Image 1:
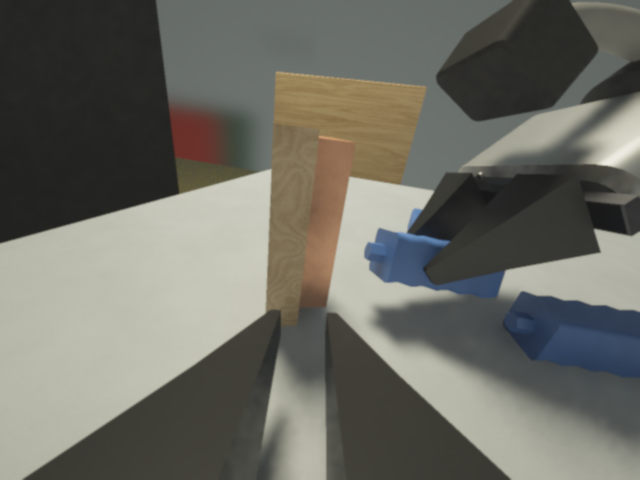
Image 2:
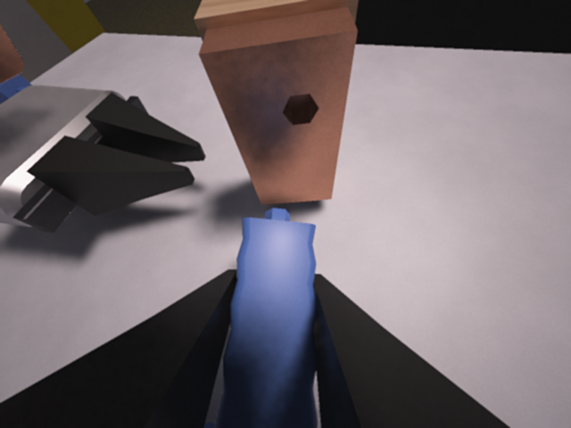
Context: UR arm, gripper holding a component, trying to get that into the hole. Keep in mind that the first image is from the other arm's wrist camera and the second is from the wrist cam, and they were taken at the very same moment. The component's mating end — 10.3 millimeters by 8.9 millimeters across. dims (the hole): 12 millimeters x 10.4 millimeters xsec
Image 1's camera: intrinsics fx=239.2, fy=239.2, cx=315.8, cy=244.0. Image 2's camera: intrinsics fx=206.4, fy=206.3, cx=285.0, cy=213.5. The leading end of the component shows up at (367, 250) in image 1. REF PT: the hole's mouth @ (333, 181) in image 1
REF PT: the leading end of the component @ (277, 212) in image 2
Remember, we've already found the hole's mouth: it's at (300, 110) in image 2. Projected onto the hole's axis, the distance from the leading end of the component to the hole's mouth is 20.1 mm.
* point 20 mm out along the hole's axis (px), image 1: (371, 185)
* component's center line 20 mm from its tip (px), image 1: (403, 257)
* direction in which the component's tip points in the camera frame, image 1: [-0.97, -0.17, -0.15]
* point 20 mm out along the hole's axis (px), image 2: (304, 156)
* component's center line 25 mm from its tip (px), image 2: (273, 275)
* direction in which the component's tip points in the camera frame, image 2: [0.05, -0.92, 0.38]
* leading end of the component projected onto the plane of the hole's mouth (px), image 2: (277, 174)
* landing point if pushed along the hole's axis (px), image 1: (328, 249)

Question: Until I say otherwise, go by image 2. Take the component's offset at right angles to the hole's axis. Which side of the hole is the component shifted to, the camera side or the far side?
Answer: The far side, 31.2 mm.

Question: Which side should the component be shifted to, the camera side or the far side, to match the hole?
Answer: The camera side, 31.2 mm.

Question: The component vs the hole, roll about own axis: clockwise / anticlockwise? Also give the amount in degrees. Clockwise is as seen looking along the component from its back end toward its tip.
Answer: 15° clockwise

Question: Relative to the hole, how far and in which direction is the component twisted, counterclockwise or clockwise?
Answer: It's twisted 15° clockwise.

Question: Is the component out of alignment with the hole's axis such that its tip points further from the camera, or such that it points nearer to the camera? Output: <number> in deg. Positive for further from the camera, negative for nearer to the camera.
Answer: -6

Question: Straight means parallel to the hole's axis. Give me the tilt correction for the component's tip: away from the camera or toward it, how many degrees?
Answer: Away from the camera, 6°

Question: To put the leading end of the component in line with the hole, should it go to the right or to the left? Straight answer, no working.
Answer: right

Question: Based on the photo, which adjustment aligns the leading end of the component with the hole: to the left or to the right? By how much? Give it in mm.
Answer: 9.7 mm right

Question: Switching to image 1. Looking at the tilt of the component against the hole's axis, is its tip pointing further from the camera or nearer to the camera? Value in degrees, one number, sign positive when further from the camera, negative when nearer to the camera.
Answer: 3

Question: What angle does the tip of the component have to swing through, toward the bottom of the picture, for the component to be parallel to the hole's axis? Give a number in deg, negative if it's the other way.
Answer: 7

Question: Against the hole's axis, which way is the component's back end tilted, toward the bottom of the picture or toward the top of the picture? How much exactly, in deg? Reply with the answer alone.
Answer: 7° down
